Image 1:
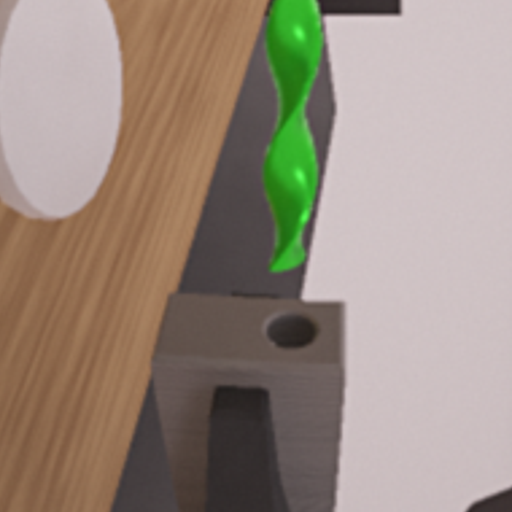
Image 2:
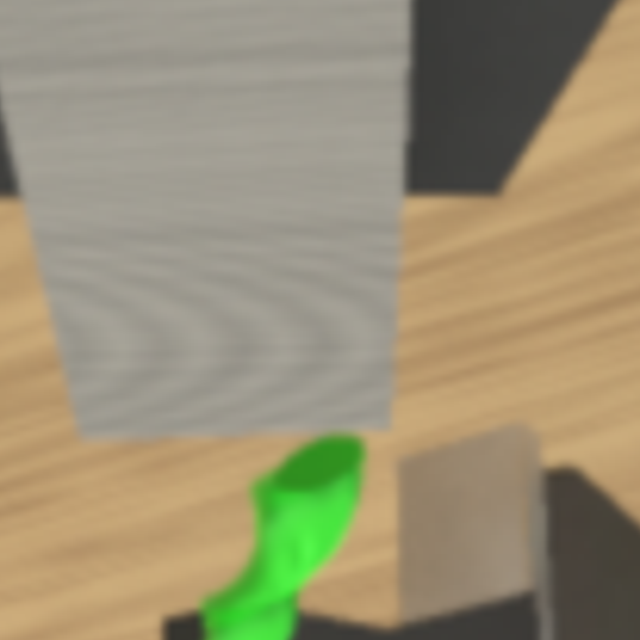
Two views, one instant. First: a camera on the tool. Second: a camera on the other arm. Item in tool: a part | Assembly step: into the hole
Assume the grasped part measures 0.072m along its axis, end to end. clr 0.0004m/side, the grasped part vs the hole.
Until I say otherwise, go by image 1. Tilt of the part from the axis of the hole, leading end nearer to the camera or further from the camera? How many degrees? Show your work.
If it were straight, the part would be seen about 50° from end-on
It's seen about 64° from end-on
Its rear end leans 64 - 50 = 14° further from the camera, so its leading end points nearer to the camera
Final answer: Nearer, 14°
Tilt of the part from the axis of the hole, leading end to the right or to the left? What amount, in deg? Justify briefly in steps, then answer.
Leading end at (287, 261)
30 mm back along its center line: (292, 61)
If it were straight, that would be at (287, 79)
The difference has a component of 5.3 px to the right
At about 7.59 px/mm, that's 5.3 / 7.59 = 0.7 mm
Its rear end leans asin(0.7 / 30) = 1° that way, so its leading end points to the left
Final answer: Left, 1°
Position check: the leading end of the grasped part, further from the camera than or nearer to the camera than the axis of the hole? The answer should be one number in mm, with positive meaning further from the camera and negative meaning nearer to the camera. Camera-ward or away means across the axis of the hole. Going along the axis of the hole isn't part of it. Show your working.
Image 1: leading end at (287, 261), hole at (291, 328)
Image 2: leading end at (320, 462), hole at (231, 310)
Let g be the gap along the axis, d the offset away from image 1's camera, and s the offset to the right in image 1
s ≈ -0.7 mm
In image 1 it looks 10.0 mm out along the axis: 0.7 g + 0.71 d = 10.0
In image 2 it looks 5.1 mm across the axis (right is positive): -0.99 d - 0.11 s = 5.1
Solving: g = 19.4 mm, d = -5.1 mm
Final answer: -5.1
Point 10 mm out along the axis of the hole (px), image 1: (291, 285)
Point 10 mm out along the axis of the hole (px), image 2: (239, 399)
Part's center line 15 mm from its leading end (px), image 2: (272, 561)
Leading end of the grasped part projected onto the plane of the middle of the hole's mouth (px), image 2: (317, 301)
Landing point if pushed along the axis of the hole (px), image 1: (287, 350)
